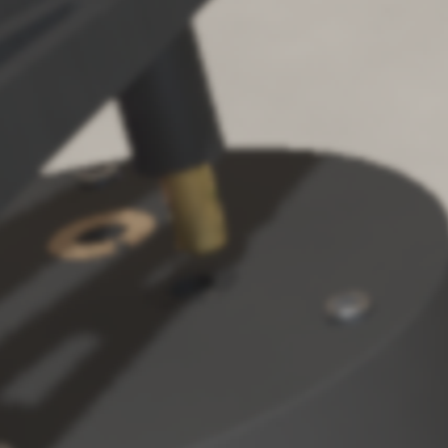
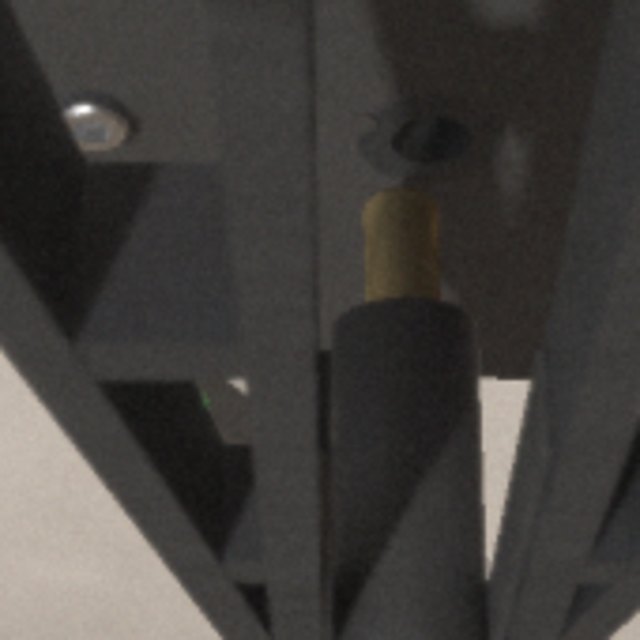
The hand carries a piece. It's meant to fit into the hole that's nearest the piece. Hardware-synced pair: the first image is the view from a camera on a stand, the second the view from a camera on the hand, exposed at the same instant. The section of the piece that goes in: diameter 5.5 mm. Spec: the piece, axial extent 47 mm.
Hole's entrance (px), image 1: (191, 286)
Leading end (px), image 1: (204, 248)
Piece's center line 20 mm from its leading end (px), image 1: (159, 80)
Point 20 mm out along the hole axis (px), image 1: (145, 121)
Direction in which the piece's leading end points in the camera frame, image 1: [0.16, 0.87, 0.47]
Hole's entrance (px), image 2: (431, 140)
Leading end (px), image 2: (401, 200)
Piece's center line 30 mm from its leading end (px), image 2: (409, 583)
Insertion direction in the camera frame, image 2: [0.00, -0.95, 0.32]
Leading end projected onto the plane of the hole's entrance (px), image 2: (400, 151)
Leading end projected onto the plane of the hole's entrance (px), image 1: (214, 282)
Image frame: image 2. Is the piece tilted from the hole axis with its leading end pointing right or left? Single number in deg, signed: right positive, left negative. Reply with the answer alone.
0
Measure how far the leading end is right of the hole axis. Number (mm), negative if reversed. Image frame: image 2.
-2
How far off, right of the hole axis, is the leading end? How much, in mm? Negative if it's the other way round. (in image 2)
-2
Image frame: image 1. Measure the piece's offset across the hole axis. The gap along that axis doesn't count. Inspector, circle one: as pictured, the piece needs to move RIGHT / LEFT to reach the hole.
Left
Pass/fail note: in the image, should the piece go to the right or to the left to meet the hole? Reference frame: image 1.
To the left
